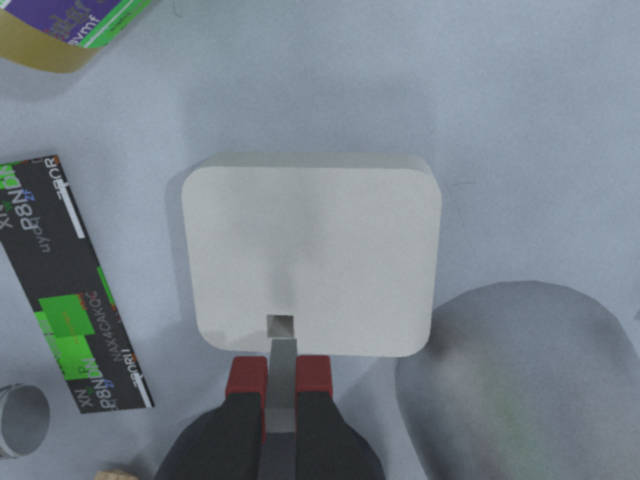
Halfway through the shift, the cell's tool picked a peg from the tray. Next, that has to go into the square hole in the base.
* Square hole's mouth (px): (280, 326)
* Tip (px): (284, 349)
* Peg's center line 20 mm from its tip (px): (282, 392)
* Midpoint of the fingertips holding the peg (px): (282, 381)
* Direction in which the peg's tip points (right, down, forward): [-0.03, -0.39, 0.92]
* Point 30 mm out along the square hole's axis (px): (263, 388)

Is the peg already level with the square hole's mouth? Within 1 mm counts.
No
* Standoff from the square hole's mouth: 10.1 mm
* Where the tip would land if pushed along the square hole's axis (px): (289, 330)

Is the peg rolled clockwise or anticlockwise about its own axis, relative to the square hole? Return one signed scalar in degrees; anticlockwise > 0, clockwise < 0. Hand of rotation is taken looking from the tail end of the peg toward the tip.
-1

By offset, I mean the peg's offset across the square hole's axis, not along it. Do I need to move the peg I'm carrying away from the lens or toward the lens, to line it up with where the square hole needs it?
I need to move it toward the lens.

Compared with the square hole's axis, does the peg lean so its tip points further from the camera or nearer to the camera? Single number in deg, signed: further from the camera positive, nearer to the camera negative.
2

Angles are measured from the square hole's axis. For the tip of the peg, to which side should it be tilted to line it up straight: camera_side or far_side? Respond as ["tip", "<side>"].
["tip", "camera_side"]

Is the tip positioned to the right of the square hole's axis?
Yes

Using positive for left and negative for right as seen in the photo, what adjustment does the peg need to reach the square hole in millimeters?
+3.1 mm

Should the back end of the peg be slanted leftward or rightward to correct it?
It should be slanted leftward.

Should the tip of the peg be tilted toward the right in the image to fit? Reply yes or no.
yes
